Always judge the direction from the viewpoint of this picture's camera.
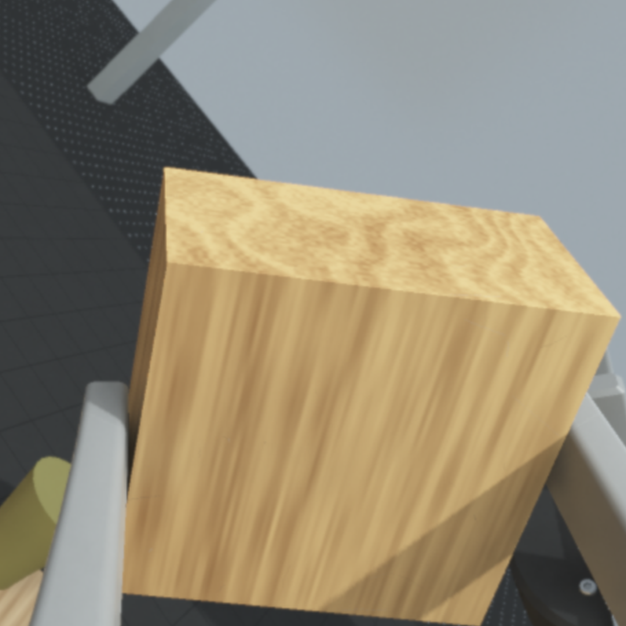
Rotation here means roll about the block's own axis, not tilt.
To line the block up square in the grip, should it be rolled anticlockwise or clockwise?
anticlockwise

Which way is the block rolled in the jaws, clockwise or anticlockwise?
clockwise

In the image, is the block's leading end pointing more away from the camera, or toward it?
away
